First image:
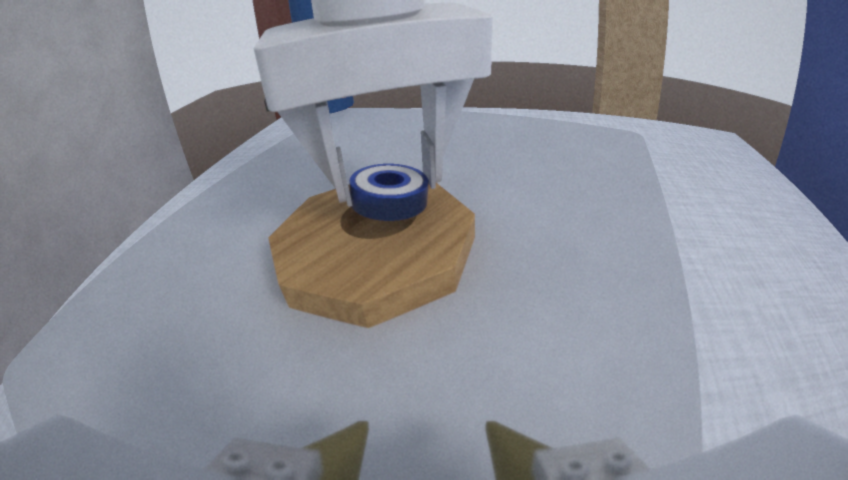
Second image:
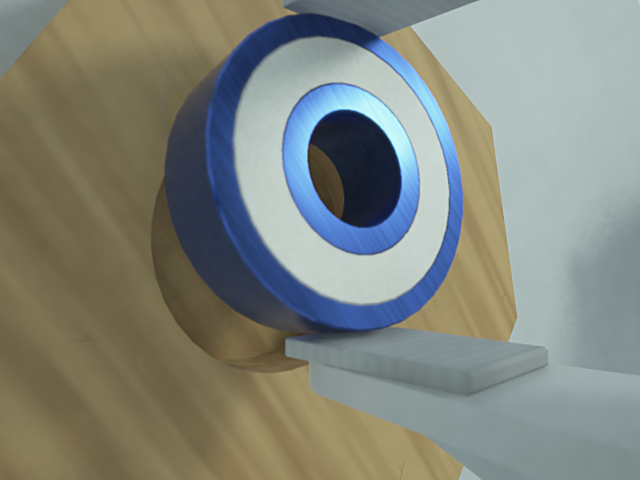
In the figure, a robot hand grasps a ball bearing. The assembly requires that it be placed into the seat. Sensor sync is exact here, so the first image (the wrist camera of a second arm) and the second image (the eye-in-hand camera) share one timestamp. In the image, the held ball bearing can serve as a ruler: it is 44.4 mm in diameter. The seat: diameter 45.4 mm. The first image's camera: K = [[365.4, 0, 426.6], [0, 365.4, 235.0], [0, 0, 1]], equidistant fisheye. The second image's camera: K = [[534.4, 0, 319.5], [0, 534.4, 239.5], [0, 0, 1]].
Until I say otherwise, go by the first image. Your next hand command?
Swing the ball bearing's back end 8° left, pivoting on its leading end. Move the ball bearing 7.4 mm left and 1.8 mm to the near side. Then push it straight in.
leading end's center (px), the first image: (388, 200)
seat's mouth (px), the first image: (378, 215)
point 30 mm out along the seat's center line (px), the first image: (370, 169)
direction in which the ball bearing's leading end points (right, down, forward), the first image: [-0.06, 0.83, 0.56]
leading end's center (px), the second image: (301, 190)
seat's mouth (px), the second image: (282, 239)
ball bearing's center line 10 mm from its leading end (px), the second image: (340, 174)
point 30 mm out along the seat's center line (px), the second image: (409, 235)
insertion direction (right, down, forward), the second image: [-0.58, 0.01, 0.81]
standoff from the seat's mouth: 7.7 mm
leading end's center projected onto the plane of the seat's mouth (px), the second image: (276, 194)
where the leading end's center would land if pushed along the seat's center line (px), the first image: (390, 211)
